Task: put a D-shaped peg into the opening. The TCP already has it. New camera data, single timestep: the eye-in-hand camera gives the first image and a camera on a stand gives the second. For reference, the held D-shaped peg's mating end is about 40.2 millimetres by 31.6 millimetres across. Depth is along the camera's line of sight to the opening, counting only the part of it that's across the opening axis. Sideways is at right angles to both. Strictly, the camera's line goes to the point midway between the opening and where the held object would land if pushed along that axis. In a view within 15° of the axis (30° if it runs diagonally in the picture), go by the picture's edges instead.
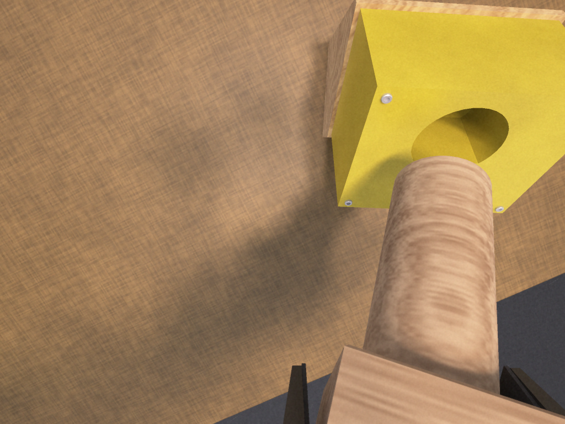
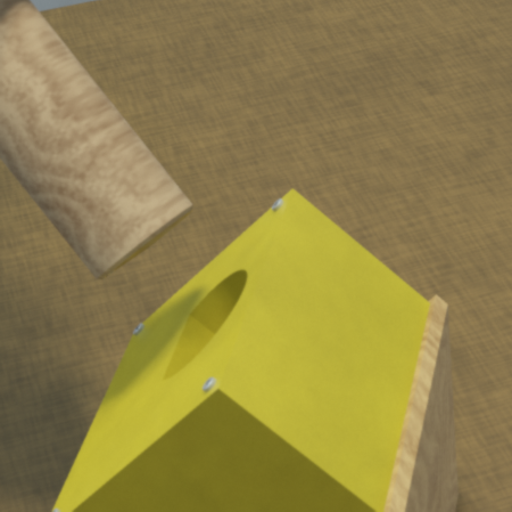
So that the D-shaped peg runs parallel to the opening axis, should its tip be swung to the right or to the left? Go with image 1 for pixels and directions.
Left

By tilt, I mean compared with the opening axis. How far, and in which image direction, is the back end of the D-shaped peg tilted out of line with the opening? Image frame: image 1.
13° to the left

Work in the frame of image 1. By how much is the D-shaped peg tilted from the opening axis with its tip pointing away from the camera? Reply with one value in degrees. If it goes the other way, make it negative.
+13

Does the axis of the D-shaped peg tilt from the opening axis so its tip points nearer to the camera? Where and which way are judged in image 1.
No

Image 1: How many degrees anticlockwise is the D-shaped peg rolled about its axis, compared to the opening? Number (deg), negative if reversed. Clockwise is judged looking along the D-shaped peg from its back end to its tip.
+4

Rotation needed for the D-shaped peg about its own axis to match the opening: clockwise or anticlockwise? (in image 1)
Clockwise
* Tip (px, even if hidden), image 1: (440, 187)
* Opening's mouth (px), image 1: (457, 143)
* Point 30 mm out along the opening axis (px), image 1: (475, 192)
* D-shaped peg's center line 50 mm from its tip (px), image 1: (432, 284)
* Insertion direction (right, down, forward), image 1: [0.01, -0.83, 0.55]
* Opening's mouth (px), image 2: (201, 324)
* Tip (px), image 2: (146, 246)
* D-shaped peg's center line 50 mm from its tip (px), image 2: (49, 125)
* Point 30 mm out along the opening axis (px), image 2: (129, 267)
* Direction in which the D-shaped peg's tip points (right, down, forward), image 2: [0.62, 0.78, 0.03]
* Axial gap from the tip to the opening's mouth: 28 mm
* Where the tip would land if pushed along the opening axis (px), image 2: (210, 298)
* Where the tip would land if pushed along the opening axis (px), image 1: (426, 143)

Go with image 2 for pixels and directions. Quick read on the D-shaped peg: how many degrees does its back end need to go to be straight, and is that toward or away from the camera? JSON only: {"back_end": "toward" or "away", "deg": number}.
{"back_end": "toward", "deg": 13}

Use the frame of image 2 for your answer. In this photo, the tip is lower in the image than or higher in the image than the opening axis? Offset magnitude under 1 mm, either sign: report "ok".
Higher
